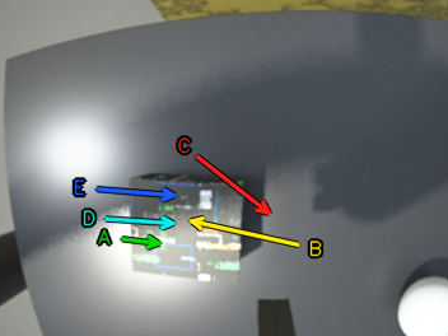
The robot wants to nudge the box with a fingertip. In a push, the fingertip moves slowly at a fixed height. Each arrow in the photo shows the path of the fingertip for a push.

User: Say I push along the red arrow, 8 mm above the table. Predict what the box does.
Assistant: It slides, and turns clockwise by about 30° (seen from above).
